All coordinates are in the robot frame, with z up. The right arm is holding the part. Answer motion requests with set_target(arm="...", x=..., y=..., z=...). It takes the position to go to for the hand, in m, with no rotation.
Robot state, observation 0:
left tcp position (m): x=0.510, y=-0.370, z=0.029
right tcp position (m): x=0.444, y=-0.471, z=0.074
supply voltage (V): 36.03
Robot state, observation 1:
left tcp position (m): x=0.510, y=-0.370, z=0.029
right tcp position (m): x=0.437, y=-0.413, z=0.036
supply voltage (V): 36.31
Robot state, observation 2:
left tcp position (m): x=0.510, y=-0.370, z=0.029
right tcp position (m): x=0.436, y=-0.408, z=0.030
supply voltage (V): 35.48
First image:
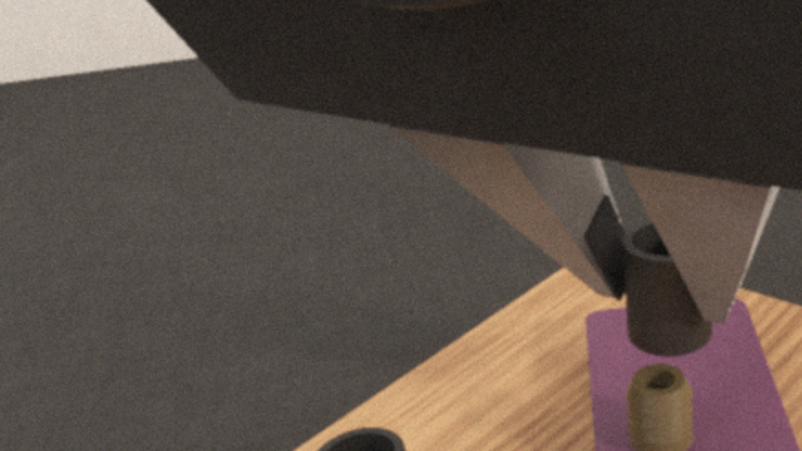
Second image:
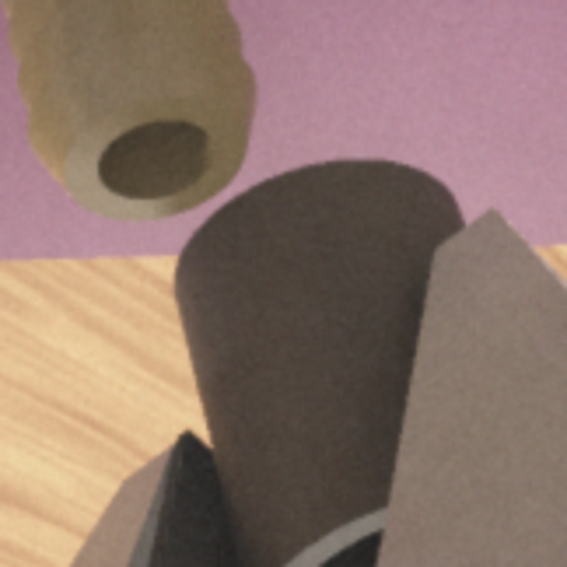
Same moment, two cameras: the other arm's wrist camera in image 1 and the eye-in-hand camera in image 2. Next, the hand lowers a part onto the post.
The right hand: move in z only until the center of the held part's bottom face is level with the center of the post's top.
set_target(arm="right", x=0.436, y=-0.408, z=0.025)

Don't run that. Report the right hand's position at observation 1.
x=0.437, y=-0.413, z=0.036
